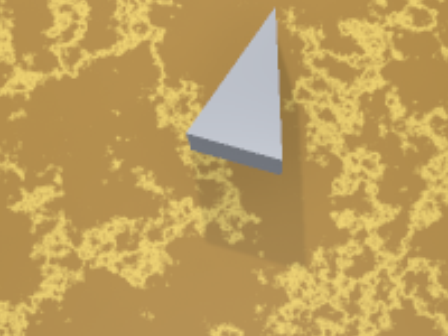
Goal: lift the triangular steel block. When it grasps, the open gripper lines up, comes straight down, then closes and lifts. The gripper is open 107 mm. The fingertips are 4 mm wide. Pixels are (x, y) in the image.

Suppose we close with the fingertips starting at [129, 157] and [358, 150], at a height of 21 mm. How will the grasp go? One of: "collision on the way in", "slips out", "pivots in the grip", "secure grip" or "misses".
slips out
